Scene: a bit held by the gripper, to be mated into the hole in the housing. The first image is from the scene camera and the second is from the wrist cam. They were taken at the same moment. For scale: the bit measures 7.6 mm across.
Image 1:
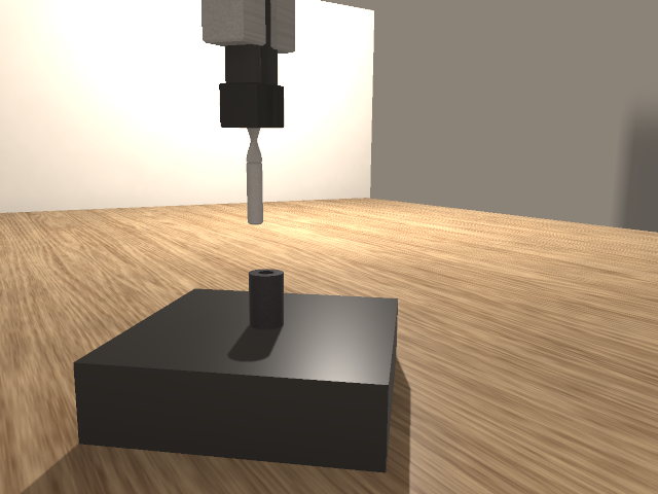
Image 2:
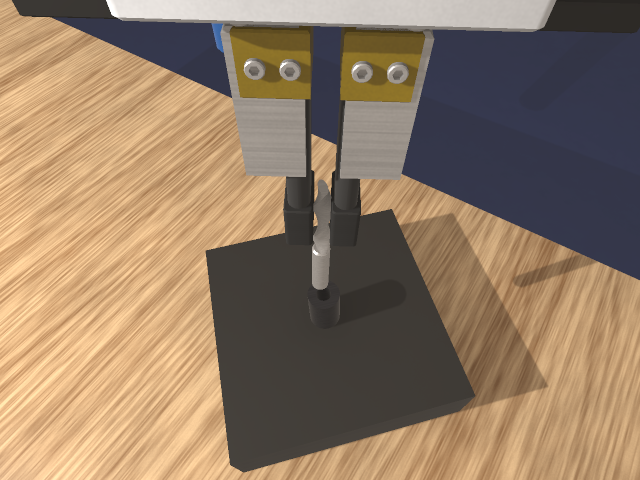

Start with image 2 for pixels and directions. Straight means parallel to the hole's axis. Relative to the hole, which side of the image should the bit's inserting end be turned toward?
Right

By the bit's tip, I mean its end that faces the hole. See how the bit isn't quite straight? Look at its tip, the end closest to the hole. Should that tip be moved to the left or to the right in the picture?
Right

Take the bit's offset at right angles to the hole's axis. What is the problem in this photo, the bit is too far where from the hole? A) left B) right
A

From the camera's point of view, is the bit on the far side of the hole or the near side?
The near side

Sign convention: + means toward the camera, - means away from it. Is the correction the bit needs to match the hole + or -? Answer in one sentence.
The correction is -.

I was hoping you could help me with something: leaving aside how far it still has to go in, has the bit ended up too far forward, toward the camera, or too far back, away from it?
forward
